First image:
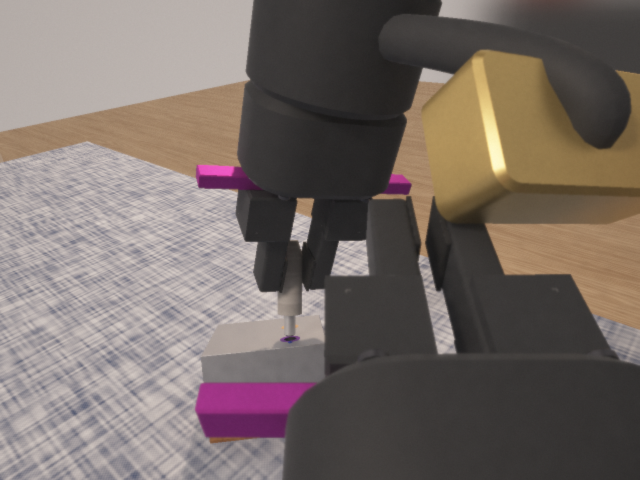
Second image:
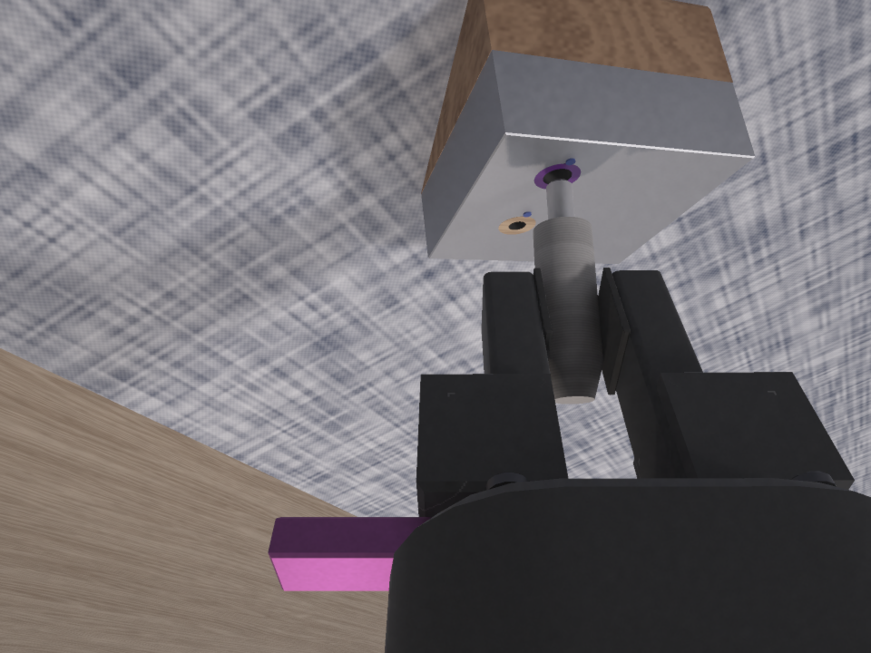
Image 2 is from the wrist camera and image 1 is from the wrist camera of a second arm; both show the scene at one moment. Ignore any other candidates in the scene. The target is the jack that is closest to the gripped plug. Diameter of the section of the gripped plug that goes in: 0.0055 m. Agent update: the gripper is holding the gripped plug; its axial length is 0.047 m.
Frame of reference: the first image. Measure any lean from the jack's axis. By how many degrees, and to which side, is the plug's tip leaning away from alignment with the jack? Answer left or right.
5.3 degrees, left
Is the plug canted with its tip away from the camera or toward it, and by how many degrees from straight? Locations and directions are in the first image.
Tip toward the camera, 2.5°
